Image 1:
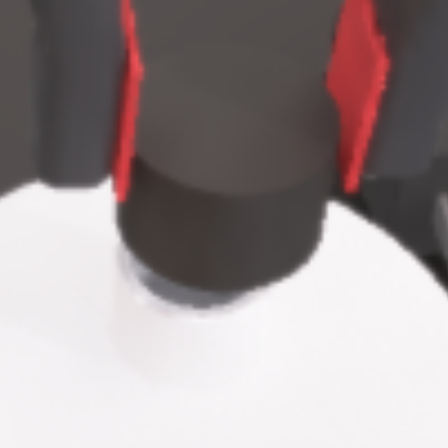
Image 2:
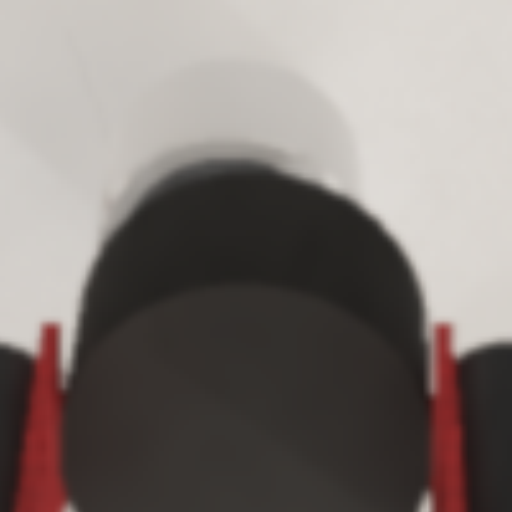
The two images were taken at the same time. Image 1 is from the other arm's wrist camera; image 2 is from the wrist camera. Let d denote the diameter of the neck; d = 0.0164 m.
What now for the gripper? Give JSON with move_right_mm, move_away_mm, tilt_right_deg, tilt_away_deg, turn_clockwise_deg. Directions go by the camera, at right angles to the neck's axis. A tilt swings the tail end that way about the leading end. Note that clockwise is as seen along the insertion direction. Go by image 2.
{"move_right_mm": -1.6, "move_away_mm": -0.8, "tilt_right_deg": 1, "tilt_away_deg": 0, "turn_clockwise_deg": 0}
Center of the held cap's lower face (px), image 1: (218, 216)
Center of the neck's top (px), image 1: (195, 258)
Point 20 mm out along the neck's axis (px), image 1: (213, 114)
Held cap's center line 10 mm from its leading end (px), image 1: (226, 144)
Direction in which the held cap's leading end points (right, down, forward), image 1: [0.03, 0.71, 0.70]
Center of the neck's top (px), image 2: (229, 257)
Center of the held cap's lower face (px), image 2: (253, 326)
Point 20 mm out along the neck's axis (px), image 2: (219, 432)
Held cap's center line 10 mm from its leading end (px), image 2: (247, 417)
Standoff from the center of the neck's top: 6.9 mm
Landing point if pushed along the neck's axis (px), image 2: (255, 270)
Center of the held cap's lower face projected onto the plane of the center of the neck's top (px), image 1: (211, 264)
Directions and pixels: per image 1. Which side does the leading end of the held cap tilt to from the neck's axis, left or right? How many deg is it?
Right, 1°
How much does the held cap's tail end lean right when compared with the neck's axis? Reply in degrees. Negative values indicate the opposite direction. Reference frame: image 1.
-1
